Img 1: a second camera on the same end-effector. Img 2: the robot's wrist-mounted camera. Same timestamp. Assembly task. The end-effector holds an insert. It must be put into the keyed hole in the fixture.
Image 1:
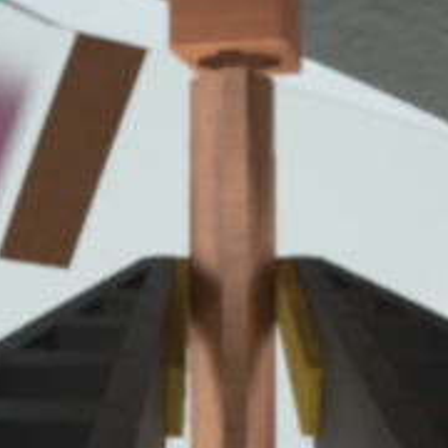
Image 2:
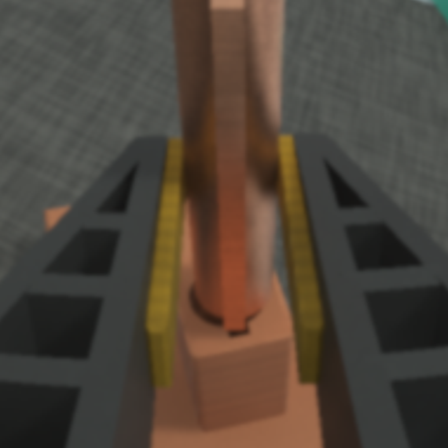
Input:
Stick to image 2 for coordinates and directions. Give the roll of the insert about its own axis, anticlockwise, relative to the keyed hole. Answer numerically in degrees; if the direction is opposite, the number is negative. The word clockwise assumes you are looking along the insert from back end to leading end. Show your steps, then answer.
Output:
Across its leading end, its midline runs from [195, 286] to [272, 285]
Matched to the keyed hole, that would run from [196, 294] to [270, 277]
So it's rolled about 13° clockwise
=> -13
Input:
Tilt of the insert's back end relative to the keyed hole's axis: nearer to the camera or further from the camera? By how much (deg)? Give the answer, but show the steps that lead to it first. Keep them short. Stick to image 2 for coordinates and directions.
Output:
If it were straight, the insert would be seen about 34° from end-on
It's seen about 31° from end-on
Its back end leans 34 - 31 = 3° nearer to the camera, so its leading end points further from the camera
=> Nearer, 3°
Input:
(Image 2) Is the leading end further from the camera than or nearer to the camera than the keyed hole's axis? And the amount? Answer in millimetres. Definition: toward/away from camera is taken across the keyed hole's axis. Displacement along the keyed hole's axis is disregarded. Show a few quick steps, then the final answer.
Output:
Image 2: leading end at [233, 286], keyed hole at [227, 295]
Image 1: leading end at [232, 82], keyed hole at [239, 62]
Let g be the gap along the axis, d the offset away from image 2's camera, and s the offset to the right in image 2
s ≈ 1.1 mm
In image 2 it looks 1.5 mm out along the axis: 0.54 g + 0.84 d - 0.01 s = 1.5
In image 1 it looks 2.9 mm out along the axis: 0.97 g + 0.24 d - 0.01 s = 2.9
Solving: g = 3.0 mm, d = -0.2 mm
=> Nearer, 0.2 mm
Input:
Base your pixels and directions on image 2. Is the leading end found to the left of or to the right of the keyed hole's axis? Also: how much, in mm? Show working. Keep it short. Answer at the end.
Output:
Leading end at [233, 286], keyed hole at [227, 295]
Gap along the axis ≈ 3.0 mm
Pushed straight in, it lands at [234, 296]
Its miss has a component of 6.6 px to the right
Scale that way ≈ 6.17 px/mm
Offset = 6.6 / 6.17 = 1.1 mm
=> Right, 1.1 mm
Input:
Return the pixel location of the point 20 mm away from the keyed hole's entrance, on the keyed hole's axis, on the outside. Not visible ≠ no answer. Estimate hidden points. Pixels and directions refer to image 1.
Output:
[241, 197]
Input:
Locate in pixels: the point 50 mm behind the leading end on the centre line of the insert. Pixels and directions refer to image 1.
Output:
[233, 428]
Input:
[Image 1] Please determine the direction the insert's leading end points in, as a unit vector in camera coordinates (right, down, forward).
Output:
[0.00, -1.00, 0.02]
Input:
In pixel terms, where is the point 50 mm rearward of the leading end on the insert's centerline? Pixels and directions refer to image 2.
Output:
[229, 65]
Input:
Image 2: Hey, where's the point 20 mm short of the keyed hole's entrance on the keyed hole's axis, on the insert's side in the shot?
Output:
[223, 222]
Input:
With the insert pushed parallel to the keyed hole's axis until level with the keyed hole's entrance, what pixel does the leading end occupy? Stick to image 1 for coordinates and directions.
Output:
[231, 62]
